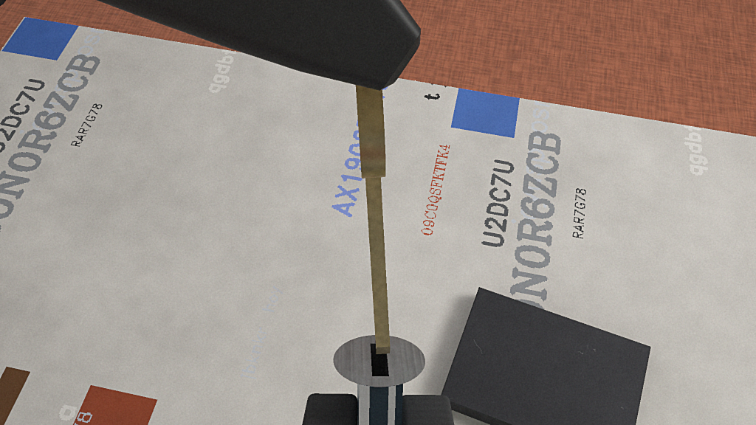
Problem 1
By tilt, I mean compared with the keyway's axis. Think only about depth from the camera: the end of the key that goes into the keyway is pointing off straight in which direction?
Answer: Toward the camera

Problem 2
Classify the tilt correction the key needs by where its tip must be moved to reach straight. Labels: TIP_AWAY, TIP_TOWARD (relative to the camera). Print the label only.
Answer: TIP_AWAY

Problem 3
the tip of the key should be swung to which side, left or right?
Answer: left

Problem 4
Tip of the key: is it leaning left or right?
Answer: Right.

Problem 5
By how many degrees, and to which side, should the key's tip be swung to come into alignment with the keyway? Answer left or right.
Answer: 4.0 degrees, left

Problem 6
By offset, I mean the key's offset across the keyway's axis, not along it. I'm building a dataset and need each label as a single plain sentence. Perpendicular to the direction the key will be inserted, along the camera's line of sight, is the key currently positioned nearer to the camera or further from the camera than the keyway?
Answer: It is positioned nearer to the camera.

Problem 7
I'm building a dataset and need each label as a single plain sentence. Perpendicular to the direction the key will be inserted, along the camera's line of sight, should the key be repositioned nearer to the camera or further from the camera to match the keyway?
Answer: It should be repositioned further from the camera.
